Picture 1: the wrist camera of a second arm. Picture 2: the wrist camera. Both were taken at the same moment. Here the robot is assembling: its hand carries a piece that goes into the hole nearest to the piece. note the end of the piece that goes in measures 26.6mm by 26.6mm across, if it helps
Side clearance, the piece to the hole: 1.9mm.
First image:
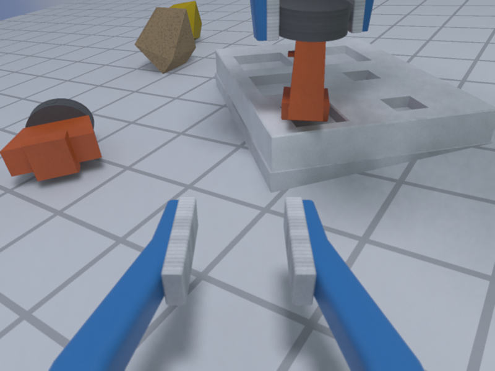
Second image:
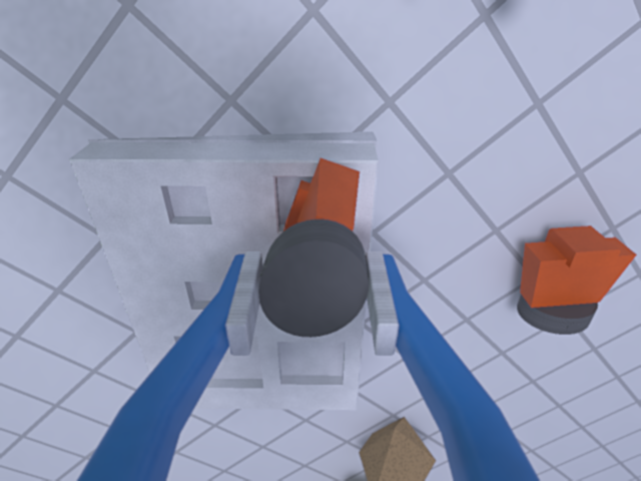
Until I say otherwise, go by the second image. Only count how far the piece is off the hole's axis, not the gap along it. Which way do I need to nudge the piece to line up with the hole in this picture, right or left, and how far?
Left, 5 mm
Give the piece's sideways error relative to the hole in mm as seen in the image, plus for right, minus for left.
+5 mm
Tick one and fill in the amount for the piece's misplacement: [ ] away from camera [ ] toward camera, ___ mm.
Away from camera, 2 mm
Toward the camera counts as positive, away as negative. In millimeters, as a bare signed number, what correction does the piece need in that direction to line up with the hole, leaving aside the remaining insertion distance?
2
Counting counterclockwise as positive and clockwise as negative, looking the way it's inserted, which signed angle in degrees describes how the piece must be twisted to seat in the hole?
20°
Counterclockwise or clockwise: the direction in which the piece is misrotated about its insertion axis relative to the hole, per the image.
clockwise
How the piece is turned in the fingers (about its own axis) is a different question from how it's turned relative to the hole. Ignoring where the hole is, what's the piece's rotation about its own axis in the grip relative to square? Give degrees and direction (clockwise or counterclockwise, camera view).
20° clockwise
